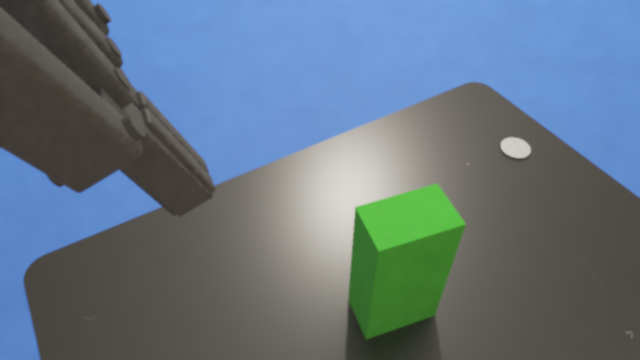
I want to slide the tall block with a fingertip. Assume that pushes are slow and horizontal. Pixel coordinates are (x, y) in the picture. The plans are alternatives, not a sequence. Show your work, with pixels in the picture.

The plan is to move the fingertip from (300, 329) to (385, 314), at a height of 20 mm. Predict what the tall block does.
Center of mass: (399, 266)
Looking along the push, its line passes 14 mm right of the center of mass.
Pushing on the right turns it counterclockwise.
Answer: It slides, and turns counterclockwise by about 15° (seen from above).

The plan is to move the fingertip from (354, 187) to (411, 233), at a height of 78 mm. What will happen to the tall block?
Center of mass: (399, 266)
The push is 78 mm up, and the edge of the base is 16 mm past the center of mass.
Tipping takes table friction over about 0.2, and most tables have more.
Answer: It starts to tip over.
